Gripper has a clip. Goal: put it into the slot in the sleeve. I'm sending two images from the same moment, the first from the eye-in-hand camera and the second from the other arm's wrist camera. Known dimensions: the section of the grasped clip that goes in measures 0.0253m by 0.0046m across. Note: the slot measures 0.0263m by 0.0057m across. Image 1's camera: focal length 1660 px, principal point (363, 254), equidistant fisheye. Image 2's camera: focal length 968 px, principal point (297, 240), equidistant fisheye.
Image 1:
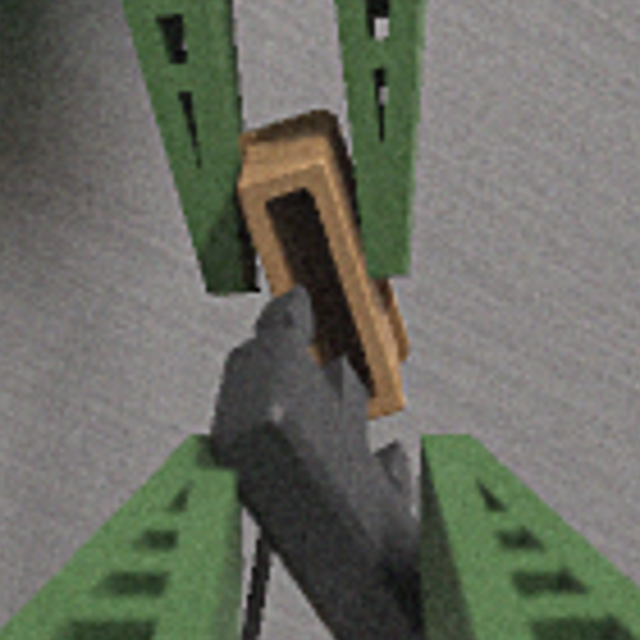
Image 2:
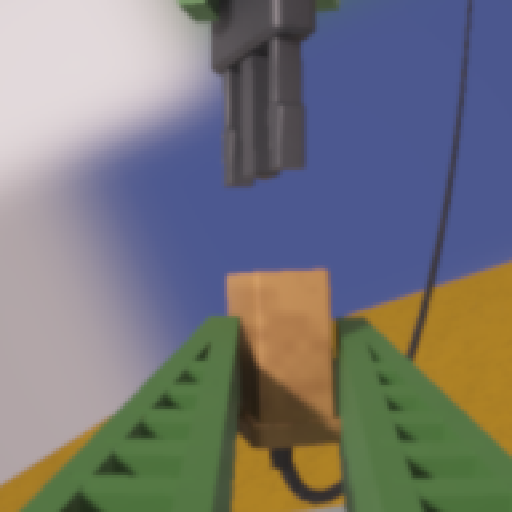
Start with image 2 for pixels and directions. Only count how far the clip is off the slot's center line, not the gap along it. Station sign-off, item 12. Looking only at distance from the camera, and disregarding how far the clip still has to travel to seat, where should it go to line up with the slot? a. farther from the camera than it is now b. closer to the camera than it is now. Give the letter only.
b
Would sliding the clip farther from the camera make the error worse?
Yes
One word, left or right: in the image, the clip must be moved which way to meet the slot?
right
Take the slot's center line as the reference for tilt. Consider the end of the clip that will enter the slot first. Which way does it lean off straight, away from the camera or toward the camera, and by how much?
Toward the camera, 2°
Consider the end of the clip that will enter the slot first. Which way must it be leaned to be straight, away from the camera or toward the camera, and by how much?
Away from the camera, 2°
